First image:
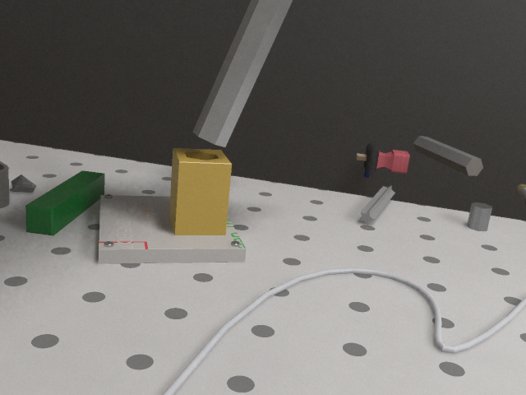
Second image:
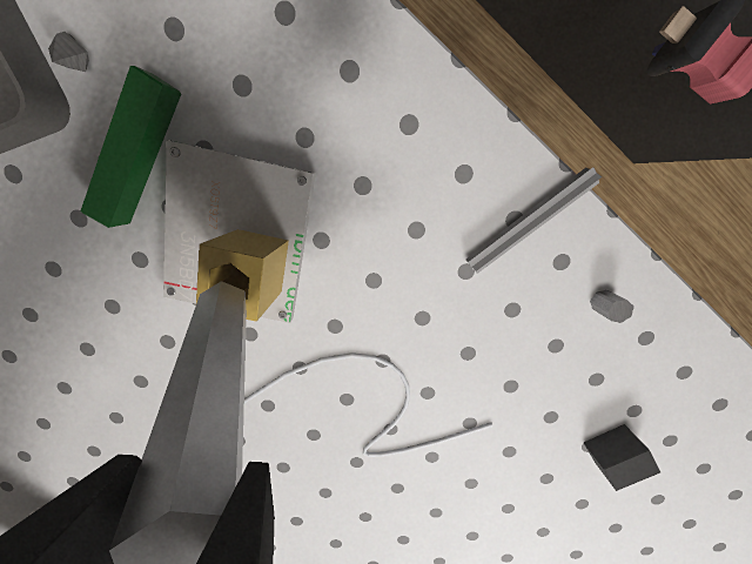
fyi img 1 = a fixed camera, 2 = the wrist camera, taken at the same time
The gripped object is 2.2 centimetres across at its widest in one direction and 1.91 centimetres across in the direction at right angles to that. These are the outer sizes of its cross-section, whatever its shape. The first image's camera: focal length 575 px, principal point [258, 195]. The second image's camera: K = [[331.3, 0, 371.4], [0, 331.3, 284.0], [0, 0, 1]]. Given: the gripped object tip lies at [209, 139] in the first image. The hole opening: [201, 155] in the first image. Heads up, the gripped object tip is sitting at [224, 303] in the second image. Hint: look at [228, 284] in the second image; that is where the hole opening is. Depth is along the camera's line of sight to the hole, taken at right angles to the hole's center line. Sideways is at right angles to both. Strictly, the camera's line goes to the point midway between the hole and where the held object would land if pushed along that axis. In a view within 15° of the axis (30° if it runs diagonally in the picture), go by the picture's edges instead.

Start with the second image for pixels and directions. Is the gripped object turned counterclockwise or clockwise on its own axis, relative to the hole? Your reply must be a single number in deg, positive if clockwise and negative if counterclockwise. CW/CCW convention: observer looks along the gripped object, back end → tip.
-10

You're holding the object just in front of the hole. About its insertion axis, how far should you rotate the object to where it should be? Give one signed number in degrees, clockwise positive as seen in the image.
+10°
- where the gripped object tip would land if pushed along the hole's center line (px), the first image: [207, 157]
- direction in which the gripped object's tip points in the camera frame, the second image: [-0.32, -0.36, 0.88]
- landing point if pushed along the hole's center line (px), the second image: [234, 294]
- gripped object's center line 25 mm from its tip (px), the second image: [219, 328]
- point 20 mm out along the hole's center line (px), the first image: [203, 123]

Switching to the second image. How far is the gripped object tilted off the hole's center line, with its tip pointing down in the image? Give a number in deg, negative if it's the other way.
-15
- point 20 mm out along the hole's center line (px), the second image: [209, 298]

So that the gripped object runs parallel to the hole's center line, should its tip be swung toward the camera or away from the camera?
toward
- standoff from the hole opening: 11.3 mm
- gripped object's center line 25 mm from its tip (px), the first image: [226, 101]

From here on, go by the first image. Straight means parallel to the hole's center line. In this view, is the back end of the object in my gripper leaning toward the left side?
No

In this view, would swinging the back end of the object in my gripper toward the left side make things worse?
No
